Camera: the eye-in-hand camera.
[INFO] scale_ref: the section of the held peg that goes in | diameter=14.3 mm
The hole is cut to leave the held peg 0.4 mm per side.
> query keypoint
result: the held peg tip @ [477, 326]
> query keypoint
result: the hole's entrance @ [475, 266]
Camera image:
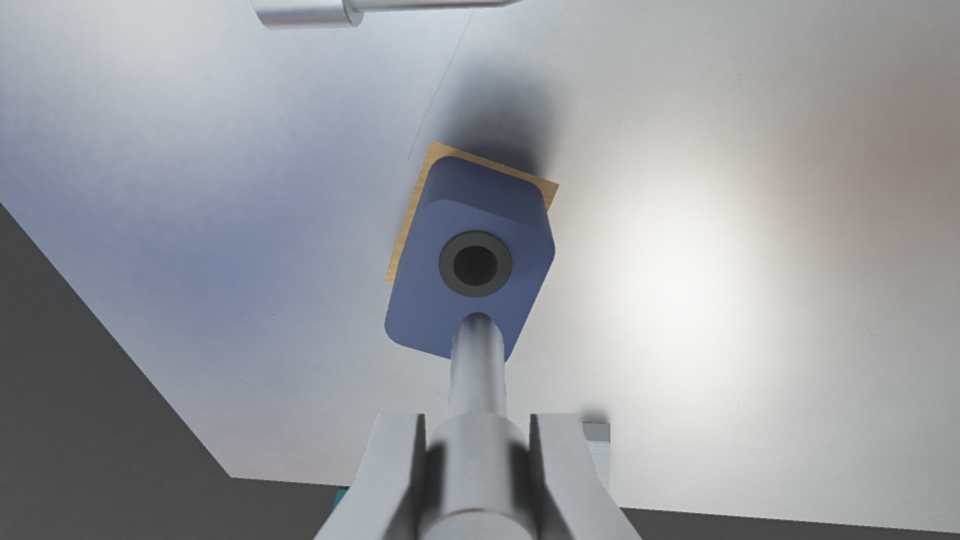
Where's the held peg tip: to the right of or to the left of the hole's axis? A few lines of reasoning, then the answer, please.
Tip at [477, 326], hole at [475, 266]
Gap along the axis ≈ 30.6 mm
Pushed straight in, it lands at [477, 277]
Its miss has a component of 2.3 px to the right
Scale that way ≈ 3.02 px/mm
Offset = 2.3 / 3.02 = 0.8 mm
Final answer: Right

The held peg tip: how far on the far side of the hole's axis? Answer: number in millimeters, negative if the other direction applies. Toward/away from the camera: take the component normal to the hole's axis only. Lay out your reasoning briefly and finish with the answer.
Tip at [477, 326], hole at [475, 266]
Gap along the axis ≈ 30.6 mm
Pushed straight in, it lands at [477, 277]
Its miss has a component of 11.4 px further from the camera
Scale that way ≈ 2.68 px/mm
Offset = 11.4 / 2.68 = 4.3 mm
Final answer: 4.3

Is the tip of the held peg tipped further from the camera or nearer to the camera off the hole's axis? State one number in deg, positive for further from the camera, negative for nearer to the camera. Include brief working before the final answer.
If it were straight, the held peg would be seen about 32° from end-on
It's seen about 31° from end-on
Its tail end leans 32 - 31 = 1° nearer to the camera, so its tip points further from the camera
Final answer: 1

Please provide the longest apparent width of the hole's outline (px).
45

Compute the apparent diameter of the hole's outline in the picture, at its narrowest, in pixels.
40

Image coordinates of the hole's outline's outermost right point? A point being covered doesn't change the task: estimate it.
[498, 266]

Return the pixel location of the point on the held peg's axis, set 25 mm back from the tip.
[477, 376]

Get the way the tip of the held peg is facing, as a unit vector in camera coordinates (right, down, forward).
[0.00, -0.46, 0.89]

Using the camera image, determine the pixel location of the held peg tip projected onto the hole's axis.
[475, 313]
